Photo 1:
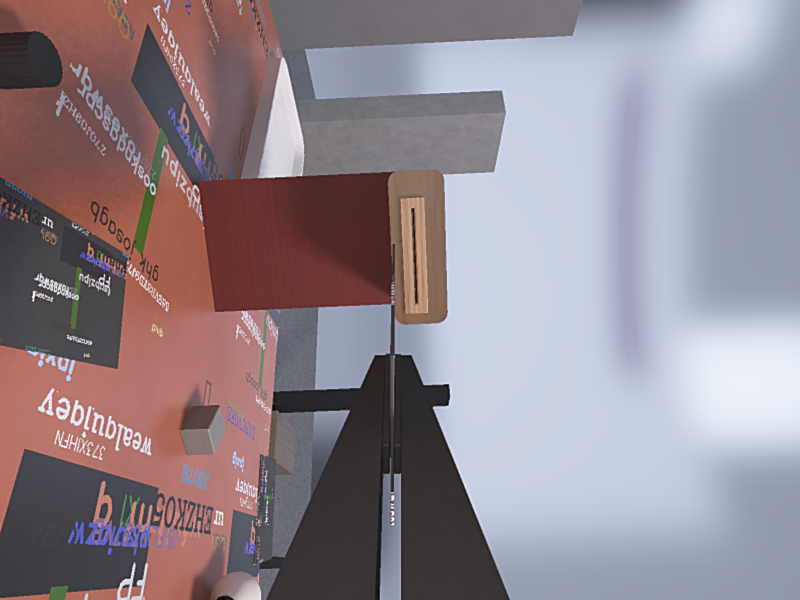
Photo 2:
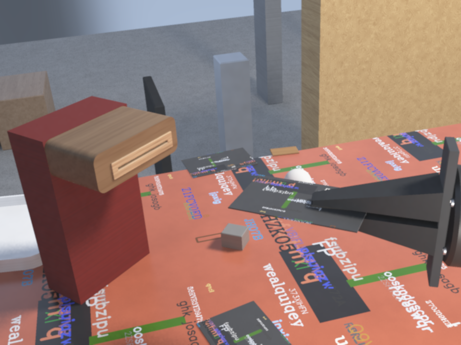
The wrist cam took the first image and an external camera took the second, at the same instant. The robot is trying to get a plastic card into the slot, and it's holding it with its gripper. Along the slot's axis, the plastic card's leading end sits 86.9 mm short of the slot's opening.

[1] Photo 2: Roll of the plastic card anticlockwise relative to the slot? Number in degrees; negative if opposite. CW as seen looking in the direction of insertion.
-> -3
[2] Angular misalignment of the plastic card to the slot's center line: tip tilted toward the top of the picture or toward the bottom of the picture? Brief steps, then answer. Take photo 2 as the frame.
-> Tip at [244, 190]
30 mm back along its center line: [284, 197]
If it were straight, that would be at [280, 201]
The difference has a component of 4.5 px toward the top of the picture
At about 1.47 px/mm, that's 4.5 / 1.47 = 3.1 mm
Its tail end leans asin(3.1 / 30) = 6° that way, so its tip points toward the bottom of the picture
=> Down
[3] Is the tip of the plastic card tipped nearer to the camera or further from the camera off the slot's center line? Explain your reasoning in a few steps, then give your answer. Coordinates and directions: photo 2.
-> Tip at [244, 190]
30 mm back along its center line: [284, 197]
If it were straight, that would be at [280, 201]
The difference has a component of 3.0 px further from the camera
At about 0.66 px/mm, that's 3.0 / 0.66 = 4.5 mm
Its tail end leans asin(4.5 / 30) = 9° that way, so its tip points nearer to the camera
=> Nearer
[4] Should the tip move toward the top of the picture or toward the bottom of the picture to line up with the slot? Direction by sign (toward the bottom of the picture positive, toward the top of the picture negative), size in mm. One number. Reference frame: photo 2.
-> -5.1
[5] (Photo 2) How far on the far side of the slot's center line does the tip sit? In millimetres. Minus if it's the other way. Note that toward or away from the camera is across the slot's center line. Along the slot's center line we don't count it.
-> 12.1
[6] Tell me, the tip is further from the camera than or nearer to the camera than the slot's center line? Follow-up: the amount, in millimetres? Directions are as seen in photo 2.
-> Further, 12.1 mm
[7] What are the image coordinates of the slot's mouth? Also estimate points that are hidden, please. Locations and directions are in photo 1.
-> [414, 256]
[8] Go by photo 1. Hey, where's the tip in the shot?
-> [393, 307]
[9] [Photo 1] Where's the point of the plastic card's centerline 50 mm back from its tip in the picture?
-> [393, 372]
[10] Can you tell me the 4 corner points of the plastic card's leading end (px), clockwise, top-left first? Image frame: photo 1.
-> [392, 247], [395, 247], [394, 361], [392, 361]
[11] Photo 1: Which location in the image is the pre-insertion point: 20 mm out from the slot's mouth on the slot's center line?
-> [415, 262]
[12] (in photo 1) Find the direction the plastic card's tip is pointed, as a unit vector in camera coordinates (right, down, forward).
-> [-0.01, -0.41, 0.91]
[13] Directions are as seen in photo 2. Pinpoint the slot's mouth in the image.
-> [144, 154]
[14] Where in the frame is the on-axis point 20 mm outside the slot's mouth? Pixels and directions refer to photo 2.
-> [163, 160]
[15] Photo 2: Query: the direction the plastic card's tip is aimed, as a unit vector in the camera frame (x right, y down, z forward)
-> [-0.91, -0.15, 0.39]
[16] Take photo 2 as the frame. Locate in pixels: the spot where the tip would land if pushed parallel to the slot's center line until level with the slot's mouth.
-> [152, 163]
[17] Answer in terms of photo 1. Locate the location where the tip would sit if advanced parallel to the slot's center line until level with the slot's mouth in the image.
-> [395, 270]
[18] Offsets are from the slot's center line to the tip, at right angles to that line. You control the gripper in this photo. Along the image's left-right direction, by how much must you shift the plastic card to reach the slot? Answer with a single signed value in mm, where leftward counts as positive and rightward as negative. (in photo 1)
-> -10.7 mm
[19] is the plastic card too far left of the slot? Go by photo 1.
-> yes
